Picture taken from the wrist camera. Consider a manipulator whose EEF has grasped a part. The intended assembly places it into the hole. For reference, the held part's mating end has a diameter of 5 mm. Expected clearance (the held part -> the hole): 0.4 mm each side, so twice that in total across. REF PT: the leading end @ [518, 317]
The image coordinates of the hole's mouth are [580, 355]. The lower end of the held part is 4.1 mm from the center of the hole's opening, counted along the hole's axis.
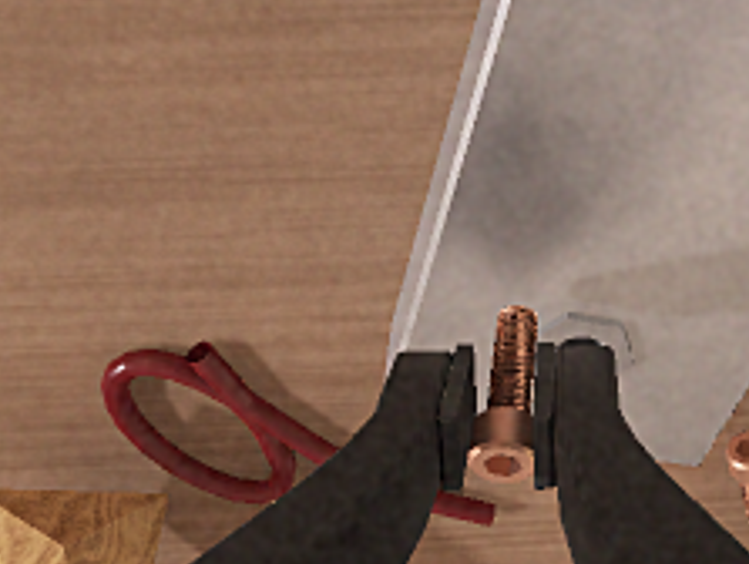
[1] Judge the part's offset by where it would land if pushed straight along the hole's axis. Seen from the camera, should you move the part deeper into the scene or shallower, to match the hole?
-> Deeper

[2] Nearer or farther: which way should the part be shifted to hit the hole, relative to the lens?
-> Farther

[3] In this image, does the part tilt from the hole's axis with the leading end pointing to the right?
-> Yes

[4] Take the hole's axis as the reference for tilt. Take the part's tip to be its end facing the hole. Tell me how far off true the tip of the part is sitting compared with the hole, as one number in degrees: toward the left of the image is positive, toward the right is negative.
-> -3°

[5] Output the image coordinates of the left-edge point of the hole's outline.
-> [558, 355]

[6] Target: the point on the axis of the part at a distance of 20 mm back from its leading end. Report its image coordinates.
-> [503, 458]

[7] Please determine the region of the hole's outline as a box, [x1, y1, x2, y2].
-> [558, 340, 602, 369]

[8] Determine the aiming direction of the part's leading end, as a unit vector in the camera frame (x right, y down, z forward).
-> [0.02, -0.72, 0.69]

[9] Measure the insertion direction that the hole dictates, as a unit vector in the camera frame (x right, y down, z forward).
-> [-0.04, -0.71, 0.70]

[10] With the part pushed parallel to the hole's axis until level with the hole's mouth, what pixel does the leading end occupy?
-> [518, 292]
